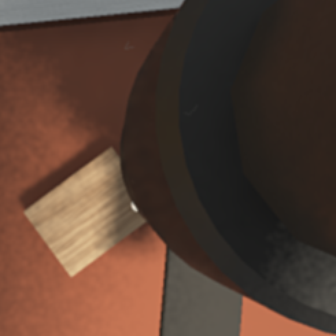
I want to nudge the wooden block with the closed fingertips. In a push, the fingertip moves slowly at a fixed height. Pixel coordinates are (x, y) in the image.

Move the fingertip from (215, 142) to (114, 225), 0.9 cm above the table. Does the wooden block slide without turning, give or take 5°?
No.
